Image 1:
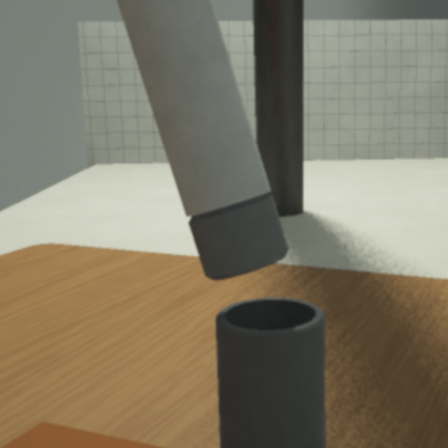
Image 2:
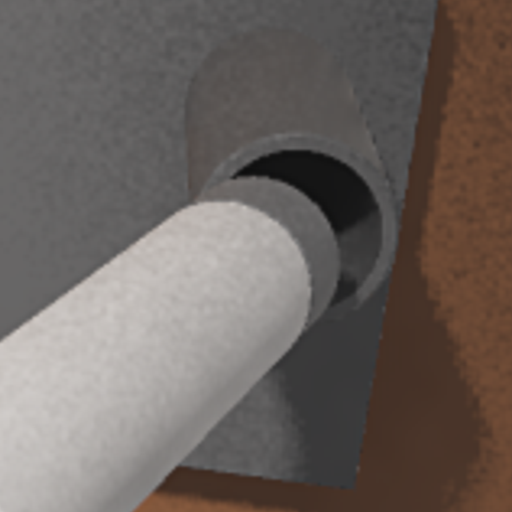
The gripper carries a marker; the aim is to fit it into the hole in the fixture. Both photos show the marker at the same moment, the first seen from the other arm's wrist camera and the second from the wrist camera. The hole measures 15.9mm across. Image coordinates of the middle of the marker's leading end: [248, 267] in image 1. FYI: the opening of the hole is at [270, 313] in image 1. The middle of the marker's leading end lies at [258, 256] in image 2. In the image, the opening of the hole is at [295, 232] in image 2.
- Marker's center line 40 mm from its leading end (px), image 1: [177, 41]
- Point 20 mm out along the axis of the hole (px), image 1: [267, 199]
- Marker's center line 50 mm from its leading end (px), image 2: [76, 416]
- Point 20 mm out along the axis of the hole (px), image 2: [308, 295]
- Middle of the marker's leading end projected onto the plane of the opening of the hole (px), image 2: [254, 233]
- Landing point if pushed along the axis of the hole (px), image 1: [250, 312]
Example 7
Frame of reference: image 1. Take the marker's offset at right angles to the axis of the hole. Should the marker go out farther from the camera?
No
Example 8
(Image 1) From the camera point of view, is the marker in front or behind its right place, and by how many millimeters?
Behind, 1.1 mm
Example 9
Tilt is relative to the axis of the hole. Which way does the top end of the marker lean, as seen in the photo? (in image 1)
Left
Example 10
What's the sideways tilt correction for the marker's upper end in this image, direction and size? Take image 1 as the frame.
Right, 16°
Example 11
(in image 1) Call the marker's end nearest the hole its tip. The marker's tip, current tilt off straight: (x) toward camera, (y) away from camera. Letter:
x
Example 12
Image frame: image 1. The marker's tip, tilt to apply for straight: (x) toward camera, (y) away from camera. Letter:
y
